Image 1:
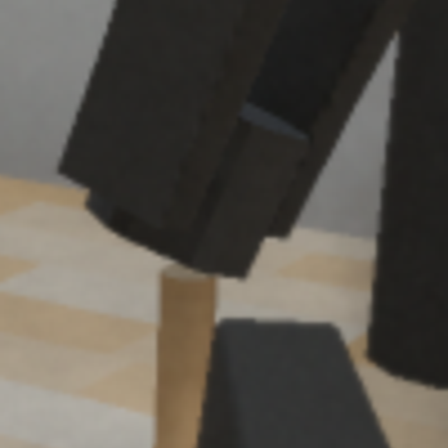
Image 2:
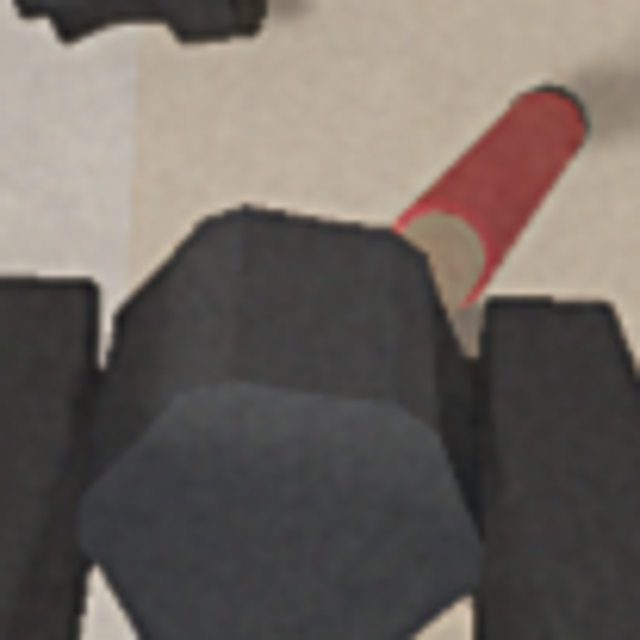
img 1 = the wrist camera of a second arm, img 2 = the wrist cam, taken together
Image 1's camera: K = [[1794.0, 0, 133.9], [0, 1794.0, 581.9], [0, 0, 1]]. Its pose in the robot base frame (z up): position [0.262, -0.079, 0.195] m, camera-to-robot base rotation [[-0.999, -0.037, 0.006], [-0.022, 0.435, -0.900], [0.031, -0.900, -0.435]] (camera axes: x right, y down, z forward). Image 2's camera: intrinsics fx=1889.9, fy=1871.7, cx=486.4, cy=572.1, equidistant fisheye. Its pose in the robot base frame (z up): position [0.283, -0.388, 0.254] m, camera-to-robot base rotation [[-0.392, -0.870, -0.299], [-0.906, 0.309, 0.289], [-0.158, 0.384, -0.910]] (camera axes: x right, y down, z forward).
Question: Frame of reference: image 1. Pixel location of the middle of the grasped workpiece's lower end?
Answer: (165, 242)
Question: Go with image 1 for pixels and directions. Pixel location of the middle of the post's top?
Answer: (189, 271)
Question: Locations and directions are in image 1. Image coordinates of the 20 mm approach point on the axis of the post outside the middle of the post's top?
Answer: (195, 137)
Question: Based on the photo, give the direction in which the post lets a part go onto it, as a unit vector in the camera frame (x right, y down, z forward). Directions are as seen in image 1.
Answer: [-0.03, 0.90, 0.44]
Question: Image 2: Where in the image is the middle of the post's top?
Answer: (345, 371)
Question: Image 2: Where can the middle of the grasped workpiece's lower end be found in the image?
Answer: (289, 353)
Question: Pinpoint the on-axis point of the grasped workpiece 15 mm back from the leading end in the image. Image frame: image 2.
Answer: (283, 477)
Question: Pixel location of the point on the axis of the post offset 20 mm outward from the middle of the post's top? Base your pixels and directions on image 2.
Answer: (277, 457)
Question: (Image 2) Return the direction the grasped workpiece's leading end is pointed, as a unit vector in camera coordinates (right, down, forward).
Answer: [-0.06, -0.65, 0.76]
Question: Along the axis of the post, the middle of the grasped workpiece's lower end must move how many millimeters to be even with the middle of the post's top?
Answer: 4.9 mm
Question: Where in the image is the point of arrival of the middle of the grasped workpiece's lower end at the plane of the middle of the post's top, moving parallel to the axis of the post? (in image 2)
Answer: (305, 336)
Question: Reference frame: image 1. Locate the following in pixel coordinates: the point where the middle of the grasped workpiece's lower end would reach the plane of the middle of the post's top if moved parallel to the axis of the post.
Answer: (164, 274)
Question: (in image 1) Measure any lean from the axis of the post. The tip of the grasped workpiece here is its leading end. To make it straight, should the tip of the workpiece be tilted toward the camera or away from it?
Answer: The tip should be tilted 4.5° away from the camera.
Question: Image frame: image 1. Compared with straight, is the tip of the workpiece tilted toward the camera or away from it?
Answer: The tip is tilted 4.5° toward the camera.
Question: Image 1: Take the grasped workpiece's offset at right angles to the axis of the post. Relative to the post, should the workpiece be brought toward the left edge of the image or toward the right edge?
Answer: It should be brought toward the right edge.
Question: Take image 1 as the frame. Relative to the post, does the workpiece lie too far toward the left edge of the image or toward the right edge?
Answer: It lies too far toward the left edge.
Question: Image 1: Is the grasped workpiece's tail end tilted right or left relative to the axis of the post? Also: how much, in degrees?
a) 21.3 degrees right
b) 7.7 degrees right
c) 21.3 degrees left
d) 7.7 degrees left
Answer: a
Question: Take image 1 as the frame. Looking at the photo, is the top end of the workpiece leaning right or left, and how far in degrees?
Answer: Right, 21.3°
